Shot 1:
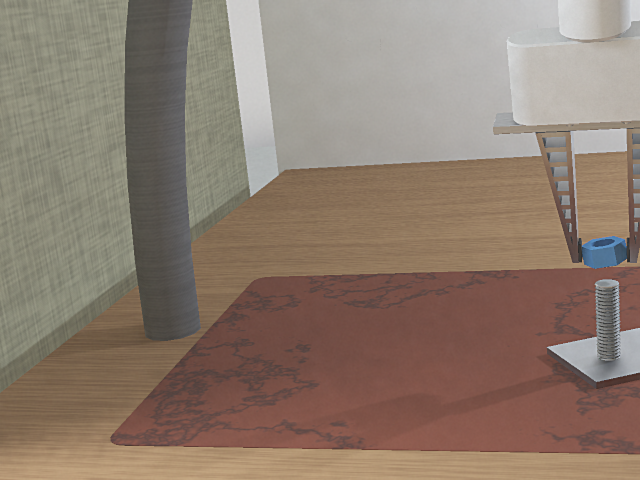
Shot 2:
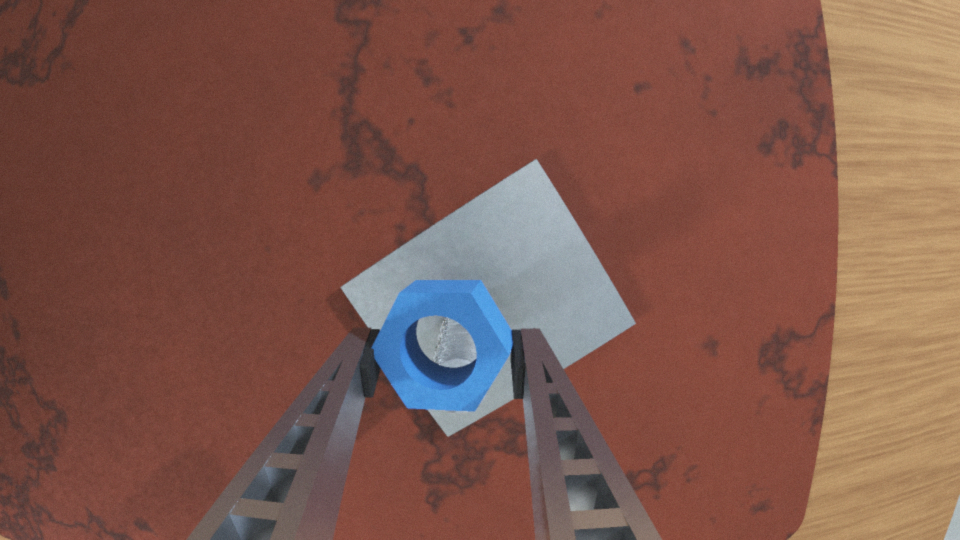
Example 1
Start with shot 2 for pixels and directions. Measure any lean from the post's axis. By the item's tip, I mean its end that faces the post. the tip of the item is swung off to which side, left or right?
right
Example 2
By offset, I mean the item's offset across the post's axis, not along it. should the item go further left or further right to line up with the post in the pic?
further right
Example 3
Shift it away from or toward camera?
Away
